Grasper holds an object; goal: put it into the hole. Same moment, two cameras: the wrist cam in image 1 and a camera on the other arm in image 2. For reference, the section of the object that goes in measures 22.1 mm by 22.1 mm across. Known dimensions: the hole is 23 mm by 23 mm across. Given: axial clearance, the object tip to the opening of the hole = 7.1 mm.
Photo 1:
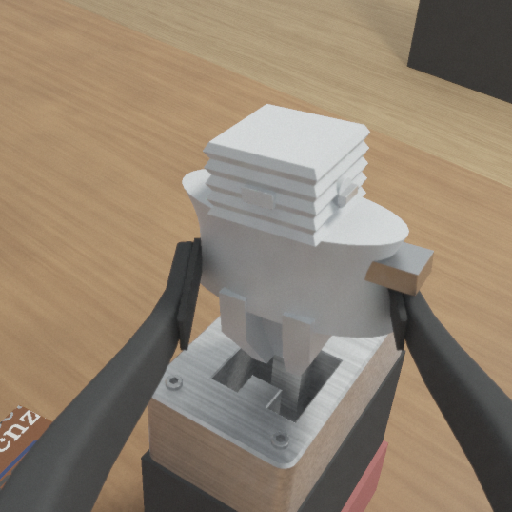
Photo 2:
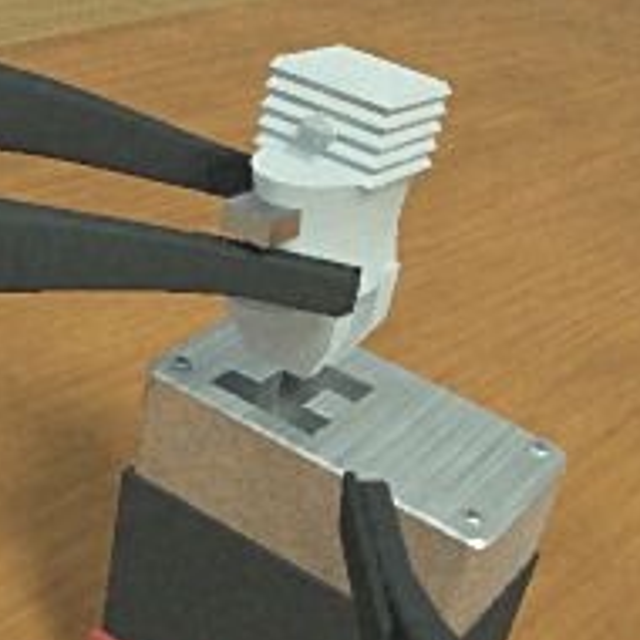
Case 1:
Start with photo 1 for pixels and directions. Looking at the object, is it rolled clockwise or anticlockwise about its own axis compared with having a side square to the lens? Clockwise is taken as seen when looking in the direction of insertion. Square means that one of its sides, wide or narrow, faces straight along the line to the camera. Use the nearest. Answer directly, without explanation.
Clockwise
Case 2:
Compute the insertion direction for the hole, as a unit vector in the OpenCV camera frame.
[-0.09, 0.81, 0.58]
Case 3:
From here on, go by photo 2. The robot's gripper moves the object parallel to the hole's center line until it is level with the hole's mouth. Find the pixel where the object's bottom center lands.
(287, 389)
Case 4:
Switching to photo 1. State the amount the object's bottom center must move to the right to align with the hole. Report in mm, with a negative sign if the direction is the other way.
-2.2
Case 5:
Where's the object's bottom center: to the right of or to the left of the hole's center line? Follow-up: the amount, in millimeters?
Right, 2.2 mm
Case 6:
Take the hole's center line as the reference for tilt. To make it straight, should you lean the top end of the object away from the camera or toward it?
toward
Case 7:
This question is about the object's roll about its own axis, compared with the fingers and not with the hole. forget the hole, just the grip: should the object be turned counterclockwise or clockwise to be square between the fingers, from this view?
counterclockwise
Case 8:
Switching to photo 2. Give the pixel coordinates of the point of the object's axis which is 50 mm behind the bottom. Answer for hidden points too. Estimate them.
(357, 101)
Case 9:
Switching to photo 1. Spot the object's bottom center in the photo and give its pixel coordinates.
(289, 351)
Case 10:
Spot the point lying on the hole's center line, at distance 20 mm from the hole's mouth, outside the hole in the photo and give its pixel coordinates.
(284, 306)
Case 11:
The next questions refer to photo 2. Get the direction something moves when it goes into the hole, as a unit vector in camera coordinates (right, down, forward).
[-0.11, 0.79, 0.60]
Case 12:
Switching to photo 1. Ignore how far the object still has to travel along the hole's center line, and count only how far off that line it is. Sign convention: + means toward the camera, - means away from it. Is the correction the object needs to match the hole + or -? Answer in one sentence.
The correction is -.
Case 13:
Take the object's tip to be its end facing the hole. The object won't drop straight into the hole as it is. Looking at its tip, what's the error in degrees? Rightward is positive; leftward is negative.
+5°
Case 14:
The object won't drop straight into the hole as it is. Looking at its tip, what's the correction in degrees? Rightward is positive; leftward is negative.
-5°
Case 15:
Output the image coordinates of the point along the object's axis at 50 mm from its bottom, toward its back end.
(288, 160)
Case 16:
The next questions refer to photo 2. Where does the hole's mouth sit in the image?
(293, 384)
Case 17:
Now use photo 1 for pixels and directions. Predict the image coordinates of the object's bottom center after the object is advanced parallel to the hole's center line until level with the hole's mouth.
(286, 372)
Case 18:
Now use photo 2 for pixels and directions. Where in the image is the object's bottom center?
(293, 357)
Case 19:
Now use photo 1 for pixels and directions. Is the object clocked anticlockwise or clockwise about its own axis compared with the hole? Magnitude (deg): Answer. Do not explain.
Anticlockwise, 1 degree
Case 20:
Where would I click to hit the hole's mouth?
(278, 368)
